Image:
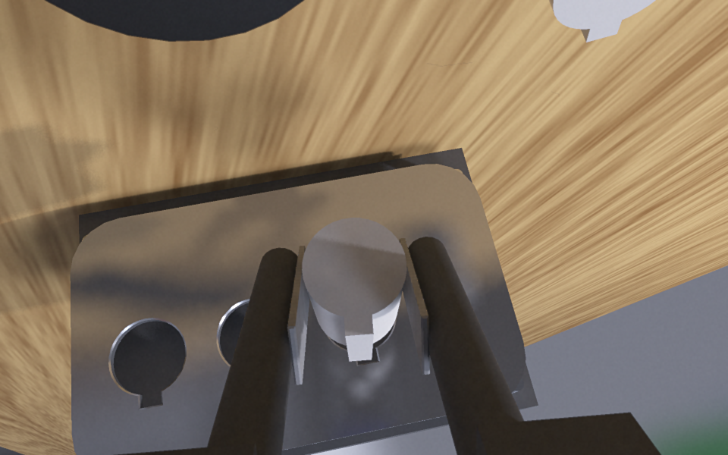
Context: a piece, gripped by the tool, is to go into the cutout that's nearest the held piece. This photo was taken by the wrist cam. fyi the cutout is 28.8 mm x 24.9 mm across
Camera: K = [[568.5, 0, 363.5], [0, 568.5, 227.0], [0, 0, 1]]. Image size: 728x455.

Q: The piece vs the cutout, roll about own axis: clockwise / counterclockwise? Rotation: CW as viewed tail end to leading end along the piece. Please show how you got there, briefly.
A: Across its leading end, its midline runs from (315, 308) to (397, 301)
Matched to the cutout, that would run from (315, 312) to (396, 297)
So it's rolled about 7° clockwise
Answer: clockwise
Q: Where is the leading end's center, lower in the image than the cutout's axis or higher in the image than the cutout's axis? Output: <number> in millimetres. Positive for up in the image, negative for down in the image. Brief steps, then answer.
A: Leading end at (356, 305), cutout at (358, 315)
Gap along the axis ≈ 29.1 mm
Pushed straight in, it lands at (357, 325)
Its miss has a component of 10.6 px down in the image
Scale that way ≈ 2.89 px/mm
Offset = 10.6 / 2.89 = 3.7 mm
Answer: -3.7
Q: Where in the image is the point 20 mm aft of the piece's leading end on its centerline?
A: (355, 286)
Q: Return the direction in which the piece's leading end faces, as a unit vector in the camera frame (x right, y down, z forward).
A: [0.00, 0.37, 0.93]
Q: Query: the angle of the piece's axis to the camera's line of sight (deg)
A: 14
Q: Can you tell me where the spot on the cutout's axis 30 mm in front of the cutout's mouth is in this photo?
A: (358, 292)
